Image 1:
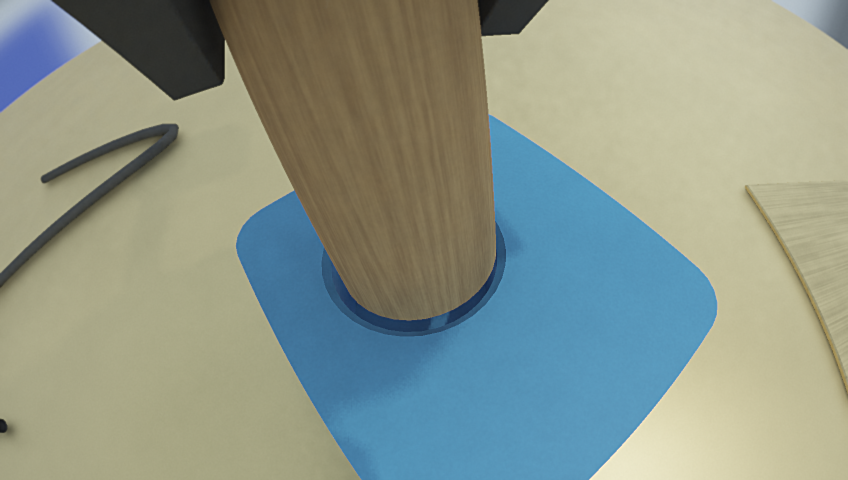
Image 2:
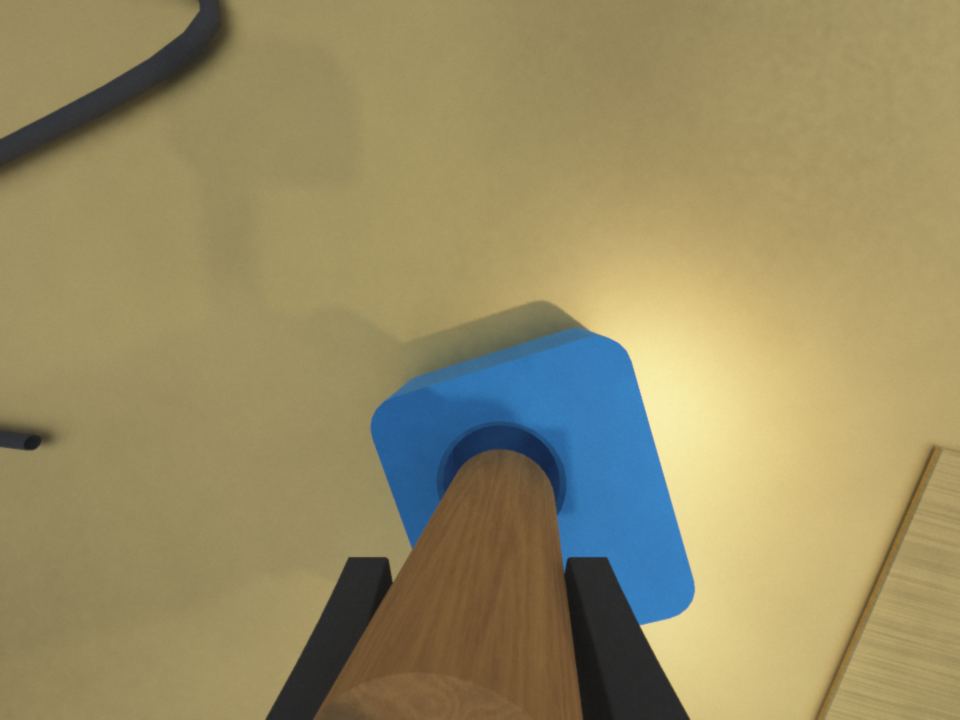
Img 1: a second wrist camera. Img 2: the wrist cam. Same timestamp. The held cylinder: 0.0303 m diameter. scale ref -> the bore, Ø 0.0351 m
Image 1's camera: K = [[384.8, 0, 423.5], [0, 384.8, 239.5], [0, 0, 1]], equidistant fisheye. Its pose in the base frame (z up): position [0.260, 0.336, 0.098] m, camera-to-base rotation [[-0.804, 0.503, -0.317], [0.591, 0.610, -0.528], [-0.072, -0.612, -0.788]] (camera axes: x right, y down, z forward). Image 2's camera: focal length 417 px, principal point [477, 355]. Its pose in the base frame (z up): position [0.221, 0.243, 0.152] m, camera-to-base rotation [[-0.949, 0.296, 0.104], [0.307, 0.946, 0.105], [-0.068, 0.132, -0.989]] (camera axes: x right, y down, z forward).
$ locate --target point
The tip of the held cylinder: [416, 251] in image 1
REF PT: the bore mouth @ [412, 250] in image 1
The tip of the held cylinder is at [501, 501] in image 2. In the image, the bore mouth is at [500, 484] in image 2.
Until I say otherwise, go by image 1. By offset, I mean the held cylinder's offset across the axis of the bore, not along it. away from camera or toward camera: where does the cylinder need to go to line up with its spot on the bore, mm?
away from camera, 3.3 mm

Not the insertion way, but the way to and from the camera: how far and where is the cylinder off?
3.3 mm too close to the camera

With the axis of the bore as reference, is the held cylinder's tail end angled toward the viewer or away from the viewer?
Away

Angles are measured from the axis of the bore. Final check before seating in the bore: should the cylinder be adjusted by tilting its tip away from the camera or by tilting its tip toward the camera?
It should be adjusted by tilting its tip 5° away from the camera.

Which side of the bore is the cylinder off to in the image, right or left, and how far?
Right, 0.9 mm

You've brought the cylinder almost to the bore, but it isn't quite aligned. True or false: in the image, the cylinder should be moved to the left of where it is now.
True

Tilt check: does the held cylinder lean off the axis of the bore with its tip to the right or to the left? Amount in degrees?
5 deg right

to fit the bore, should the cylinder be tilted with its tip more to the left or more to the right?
left
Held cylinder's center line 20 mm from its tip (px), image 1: [393, 169]
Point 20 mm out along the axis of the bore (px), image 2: [499, 519]
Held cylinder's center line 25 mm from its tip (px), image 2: [492, 543]
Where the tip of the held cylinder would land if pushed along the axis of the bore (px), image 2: [501, 495]
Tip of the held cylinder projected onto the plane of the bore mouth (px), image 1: [418, 262]

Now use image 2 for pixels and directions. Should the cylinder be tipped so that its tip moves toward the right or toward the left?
Its tip should move toward the left.

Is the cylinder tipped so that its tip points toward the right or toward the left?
Its tip points toward the right.
